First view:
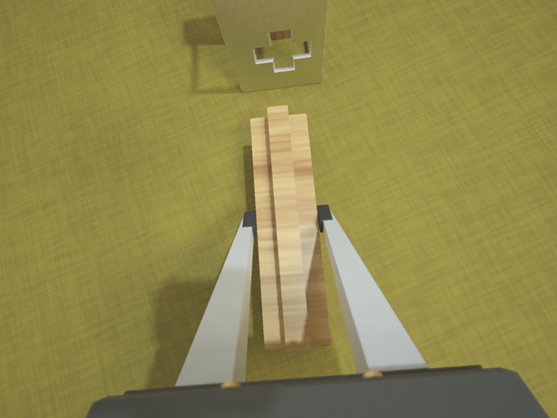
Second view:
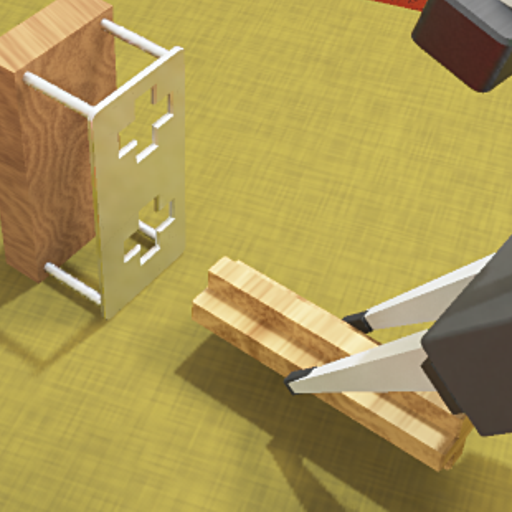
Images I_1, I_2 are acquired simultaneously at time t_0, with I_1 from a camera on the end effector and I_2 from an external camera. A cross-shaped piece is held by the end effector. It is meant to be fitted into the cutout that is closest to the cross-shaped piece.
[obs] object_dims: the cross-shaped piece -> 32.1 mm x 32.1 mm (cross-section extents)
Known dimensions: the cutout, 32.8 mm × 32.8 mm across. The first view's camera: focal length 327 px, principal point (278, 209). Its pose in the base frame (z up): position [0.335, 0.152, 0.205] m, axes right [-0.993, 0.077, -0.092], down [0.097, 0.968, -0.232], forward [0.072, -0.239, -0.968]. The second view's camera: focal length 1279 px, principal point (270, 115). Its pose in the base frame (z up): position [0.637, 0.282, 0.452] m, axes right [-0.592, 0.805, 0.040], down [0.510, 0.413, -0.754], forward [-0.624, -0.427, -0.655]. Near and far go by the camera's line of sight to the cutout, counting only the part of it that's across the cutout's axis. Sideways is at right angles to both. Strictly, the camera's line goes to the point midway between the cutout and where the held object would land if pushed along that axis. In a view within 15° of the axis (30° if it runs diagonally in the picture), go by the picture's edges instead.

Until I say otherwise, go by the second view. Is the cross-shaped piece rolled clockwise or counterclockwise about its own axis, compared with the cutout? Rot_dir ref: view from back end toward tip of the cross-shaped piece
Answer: Clockwise
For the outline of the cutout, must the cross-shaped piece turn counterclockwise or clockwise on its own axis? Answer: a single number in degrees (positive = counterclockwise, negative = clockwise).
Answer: +3
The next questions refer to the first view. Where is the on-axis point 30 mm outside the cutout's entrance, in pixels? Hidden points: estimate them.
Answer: (286, 97)
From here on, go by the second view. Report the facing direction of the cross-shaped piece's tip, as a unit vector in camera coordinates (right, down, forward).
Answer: [-0.80, -0.41, 0.43]
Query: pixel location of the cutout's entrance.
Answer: (149, 230)
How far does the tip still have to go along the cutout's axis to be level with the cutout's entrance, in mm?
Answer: 41.3 mm
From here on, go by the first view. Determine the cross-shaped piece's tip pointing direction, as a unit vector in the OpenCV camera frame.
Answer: [-0.08, -0.97, 0.24]
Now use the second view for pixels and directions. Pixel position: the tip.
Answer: (213, 288)
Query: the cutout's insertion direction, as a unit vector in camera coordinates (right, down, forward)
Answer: [-0.80, -0.41, 0.43]
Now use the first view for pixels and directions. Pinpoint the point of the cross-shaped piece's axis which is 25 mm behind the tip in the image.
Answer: (281, 159)
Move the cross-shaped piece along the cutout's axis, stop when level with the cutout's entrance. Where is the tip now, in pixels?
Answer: (273, 59)
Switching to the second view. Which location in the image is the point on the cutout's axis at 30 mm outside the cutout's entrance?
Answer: (202, 260)
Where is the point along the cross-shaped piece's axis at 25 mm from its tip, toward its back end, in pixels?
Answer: (259, 316)
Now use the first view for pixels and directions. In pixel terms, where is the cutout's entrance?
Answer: (282, 52)
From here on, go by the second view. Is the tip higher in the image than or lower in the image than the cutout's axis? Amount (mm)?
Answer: 7.7 mm lower
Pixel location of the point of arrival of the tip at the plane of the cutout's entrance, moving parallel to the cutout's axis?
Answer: (141, 245)
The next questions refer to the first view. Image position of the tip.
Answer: (278, 119)
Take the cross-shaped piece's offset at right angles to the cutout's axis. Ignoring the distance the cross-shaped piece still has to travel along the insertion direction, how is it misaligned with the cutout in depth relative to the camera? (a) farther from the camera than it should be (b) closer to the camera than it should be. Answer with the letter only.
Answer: a
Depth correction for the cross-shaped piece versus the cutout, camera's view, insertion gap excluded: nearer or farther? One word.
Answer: nearer
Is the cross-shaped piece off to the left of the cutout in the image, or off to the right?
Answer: It's off to the left.
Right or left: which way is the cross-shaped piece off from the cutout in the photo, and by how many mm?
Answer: Left, 5.9 mm
